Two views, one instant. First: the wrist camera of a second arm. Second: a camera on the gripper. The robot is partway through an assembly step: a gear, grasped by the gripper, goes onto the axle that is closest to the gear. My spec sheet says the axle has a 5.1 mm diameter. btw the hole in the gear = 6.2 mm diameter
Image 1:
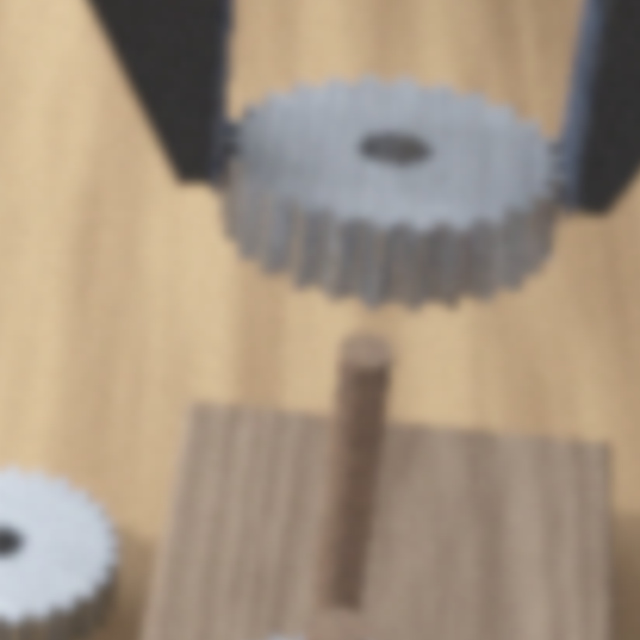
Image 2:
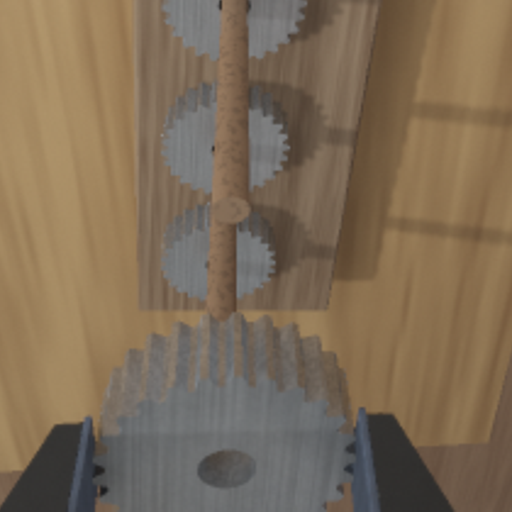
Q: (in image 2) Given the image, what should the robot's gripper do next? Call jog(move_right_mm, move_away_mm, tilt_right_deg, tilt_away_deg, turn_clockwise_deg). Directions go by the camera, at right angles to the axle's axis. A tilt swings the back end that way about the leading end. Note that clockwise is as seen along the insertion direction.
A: jog(0.0, -8.9, -1, 6, 0)
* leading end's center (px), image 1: (385, 228)
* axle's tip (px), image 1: (366, 349)
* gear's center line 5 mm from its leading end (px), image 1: (392, 174)
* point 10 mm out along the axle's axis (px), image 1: (377, 257)
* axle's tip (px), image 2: (230, 210)
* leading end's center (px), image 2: (227, 400)
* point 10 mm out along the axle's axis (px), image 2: (229, 279)
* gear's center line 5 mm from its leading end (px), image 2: (227, 446)
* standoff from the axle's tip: 19 mm
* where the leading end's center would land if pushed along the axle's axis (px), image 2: (230, 255)
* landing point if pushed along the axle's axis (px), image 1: (363, 409)
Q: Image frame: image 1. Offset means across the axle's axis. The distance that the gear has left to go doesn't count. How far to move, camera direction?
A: 9 mm away from the camera.
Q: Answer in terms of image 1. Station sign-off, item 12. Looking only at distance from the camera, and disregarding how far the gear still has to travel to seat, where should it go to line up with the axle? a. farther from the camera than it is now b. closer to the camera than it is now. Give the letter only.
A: a
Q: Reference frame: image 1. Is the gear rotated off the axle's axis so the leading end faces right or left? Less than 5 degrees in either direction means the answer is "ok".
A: ok
